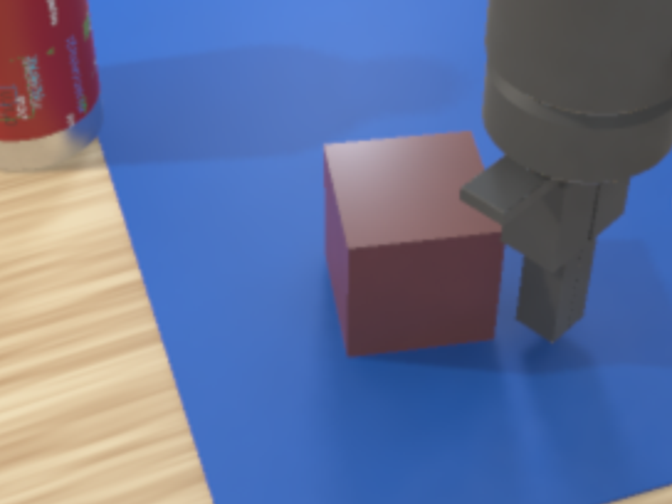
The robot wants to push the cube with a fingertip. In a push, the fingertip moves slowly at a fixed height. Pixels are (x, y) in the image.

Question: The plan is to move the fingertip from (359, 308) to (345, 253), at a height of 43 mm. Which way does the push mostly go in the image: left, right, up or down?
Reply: up

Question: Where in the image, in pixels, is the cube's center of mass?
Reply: (409, 242)

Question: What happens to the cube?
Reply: It slides, and turns clockwise by about 25° (seen from above).
